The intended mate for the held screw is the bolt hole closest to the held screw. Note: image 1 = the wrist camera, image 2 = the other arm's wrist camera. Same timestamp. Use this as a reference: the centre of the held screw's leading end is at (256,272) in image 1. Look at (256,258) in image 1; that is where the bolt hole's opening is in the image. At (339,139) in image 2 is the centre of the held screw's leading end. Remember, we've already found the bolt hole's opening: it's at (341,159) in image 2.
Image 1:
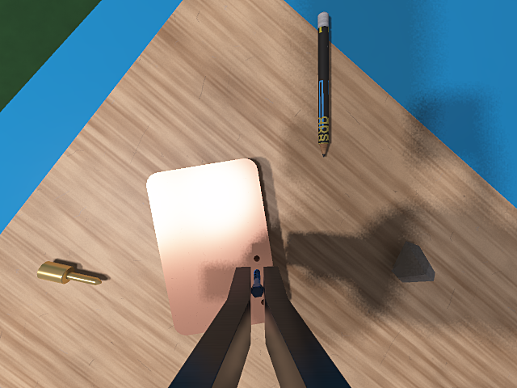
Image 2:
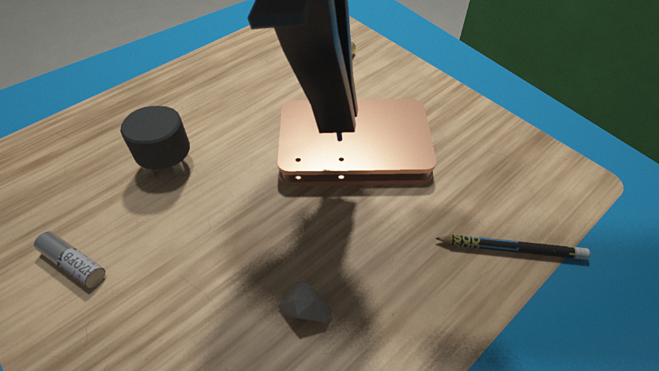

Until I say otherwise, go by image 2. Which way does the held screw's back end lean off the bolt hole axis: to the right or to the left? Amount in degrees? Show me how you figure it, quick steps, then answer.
Tip at (339,139)
10 mm back along its center line: (338,129)
If it were straight, that would be at (340,129)
The difference has a component of 1.6 px to the left
At about 1.48 px/mm, that's 1.6 / 1.48 = 1.1 mm
Its back end leans asin(1.1 / 10) = 6° that way, so its tip points to the right
Answer: left, 6°
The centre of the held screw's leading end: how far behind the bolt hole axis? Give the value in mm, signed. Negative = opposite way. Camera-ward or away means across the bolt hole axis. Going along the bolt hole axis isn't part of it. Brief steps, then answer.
Image 2: tip at (339,139), bolt hole at (341,159)
Image 1: tip at (256,272), bolt hole at (256,258)
Let g be the gap along the axis, d the offset away from image 2's camera, and s the offset to the right in image 2
s ≈ -1.5 mm
In image 2 it looks 13.5 mm out along the axis: 0.66 g + 0.75 d = 13.5
In image 1 it looks -0.1 mm across the axis (right is positive): -1.0 d - 0.09 s = -0.1
Solving: g = 20.2 mm, d = 0.2 mm
Answer: 0.2
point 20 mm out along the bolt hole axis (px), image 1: (257,269)
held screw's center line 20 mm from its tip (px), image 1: (257,290)
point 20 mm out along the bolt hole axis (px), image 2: (342,140)
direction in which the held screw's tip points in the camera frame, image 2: [0.10, 0.63, 0.77]
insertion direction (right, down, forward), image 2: [0.00, 0.62, 0.78]
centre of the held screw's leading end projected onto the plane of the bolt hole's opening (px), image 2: (339,159)
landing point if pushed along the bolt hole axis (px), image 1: (256,260)
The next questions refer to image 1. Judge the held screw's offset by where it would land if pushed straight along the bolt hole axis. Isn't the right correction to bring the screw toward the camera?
Yes
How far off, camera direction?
1.5 mm too far from the camera.
